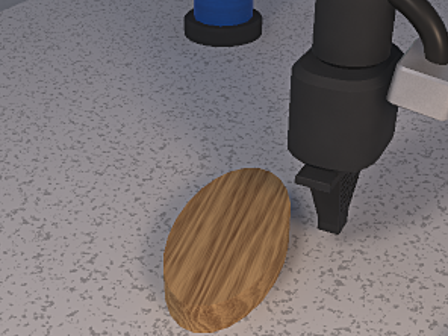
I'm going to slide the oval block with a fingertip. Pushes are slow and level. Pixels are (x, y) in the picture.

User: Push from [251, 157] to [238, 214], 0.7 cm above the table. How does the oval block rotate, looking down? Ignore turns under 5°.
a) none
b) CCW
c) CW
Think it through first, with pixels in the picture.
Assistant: In the picture, it goes mostly down.
The center of mass is at [229, 241]. Projected to the push's height, it's at [229, 246].
The push's line passes through the center of mass.
Pushing down, through the center of mass, slides it with almost no turn.
Answer: a
